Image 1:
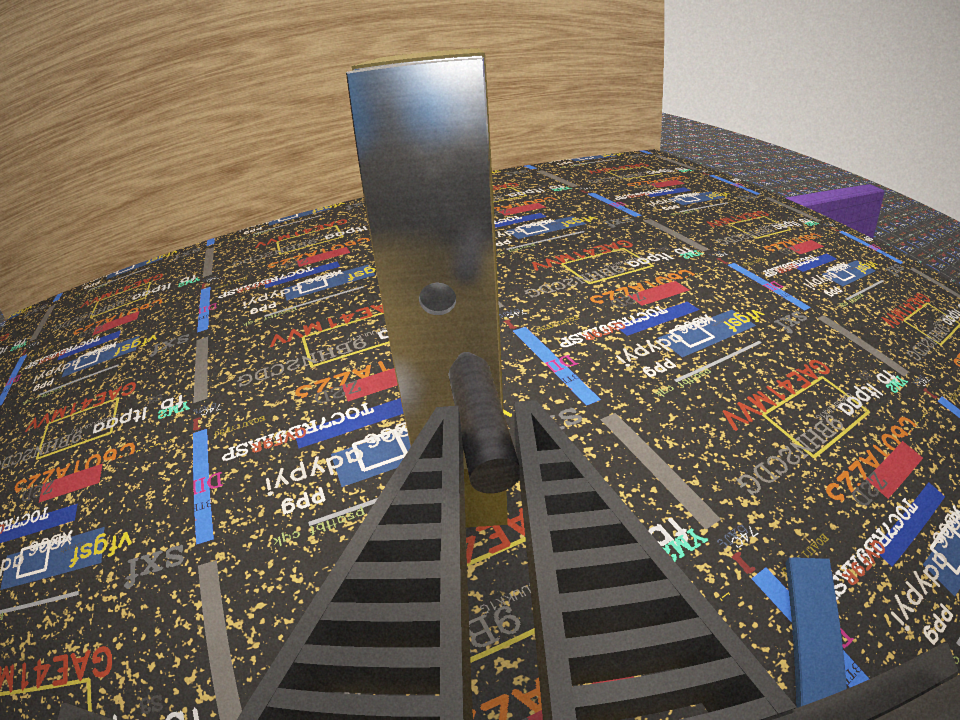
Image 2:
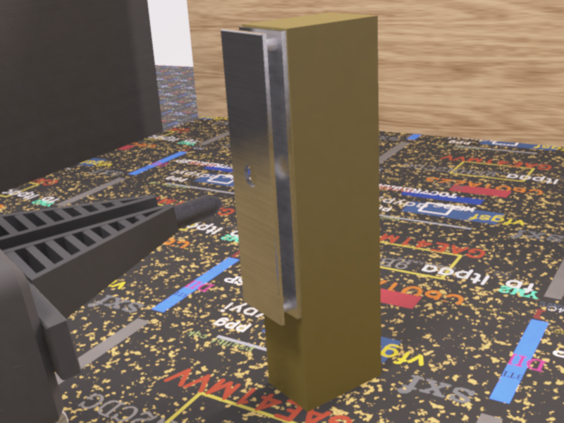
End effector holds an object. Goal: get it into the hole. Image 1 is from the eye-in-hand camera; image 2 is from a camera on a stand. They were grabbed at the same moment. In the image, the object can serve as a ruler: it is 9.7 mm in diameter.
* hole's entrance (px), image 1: [437, 299]
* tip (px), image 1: [465, 358]
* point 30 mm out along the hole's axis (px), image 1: [433, 365]
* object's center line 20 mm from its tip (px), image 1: [479, 412]
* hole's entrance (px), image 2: [250, 175]
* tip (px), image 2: [219, 202]
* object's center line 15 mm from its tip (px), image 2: [190, 212]
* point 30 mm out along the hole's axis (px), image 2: [190, 191]
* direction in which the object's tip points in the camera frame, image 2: [0.72, -0.28, 0.63]
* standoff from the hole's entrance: 2.07 cm
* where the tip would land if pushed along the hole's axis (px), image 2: [260, 190]
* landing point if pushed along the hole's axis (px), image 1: [464, 314]
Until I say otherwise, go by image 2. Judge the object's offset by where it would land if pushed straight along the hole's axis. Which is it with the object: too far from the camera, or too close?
Too close to the camera, 4.5 mm.
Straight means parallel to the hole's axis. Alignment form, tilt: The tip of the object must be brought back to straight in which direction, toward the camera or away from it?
The tip must be brought back 7.1° toward the camera.
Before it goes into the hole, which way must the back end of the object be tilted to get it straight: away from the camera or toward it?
The back end must be tilted 7.1° away from the camera.
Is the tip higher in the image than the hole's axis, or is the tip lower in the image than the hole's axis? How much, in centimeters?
0.75 cm lower
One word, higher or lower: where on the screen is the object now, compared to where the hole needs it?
lower
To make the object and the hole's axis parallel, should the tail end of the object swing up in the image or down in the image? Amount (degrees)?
2.6° up
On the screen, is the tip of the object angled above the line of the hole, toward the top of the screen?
Yes
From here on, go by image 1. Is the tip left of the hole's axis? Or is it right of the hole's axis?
right
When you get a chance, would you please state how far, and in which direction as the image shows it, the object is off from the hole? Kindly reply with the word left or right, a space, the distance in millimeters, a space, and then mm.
right 7.5 mm
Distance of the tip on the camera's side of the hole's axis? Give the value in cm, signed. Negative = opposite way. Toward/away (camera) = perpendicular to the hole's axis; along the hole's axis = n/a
-0.46
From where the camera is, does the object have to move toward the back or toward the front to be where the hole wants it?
front
